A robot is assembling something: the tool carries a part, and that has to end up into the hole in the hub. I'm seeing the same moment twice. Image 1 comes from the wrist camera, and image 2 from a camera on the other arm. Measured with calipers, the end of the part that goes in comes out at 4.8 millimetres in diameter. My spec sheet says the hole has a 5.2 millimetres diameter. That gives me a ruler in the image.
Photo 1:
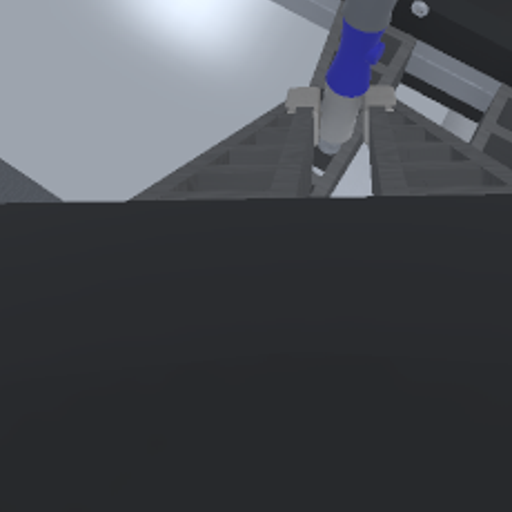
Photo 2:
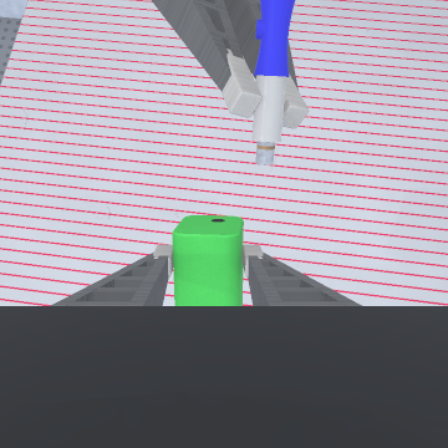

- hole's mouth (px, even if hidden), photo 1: (258, 391)
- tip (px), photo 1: (329, 145)
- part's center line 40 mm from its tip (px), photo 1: (364, 20)
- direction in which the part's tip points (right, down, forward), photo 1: [-0.19, 0.66, 0.73]
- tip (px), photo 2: (264, 163)
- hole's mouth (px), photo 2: (218, 220)
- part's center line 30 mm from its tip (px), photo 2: (273, 45)
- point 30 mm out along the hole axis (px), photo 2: (217, 140)
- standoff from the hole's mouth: 28 mm
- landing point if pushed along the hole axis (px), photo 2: (262, 258)
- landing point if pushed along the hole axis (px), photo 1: (306, 206)

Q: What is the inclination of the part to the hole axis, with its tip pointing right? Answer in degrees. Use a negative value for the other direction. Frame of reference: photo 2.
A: -3

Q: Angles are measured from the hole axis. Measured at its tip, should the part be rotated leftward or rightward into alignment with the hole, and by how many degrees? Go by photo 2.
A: Rightward, 3°

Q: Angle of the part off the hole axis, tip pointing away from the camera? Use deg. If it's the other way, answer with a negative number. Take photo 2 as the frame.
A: 2

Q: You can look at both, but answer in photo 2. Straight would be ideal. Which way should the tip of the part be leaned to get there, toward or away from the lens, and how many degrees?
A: Toward the lens, 2°

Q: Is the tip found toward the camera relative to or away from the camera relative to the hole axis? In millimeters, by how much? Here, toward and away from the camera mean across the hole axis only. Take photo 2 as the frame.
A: toward, 44 mm

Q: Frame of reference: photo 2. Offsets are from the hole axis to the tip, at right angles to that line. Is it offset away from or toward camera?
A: Toward

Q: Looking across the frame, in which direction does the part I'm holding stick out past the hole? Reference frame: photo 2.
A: To the right.

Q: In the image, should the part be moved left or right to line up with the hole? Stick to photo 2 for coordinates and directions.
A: Left

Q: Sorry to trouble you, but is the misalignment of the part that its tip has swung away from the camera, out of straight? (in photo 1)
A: No
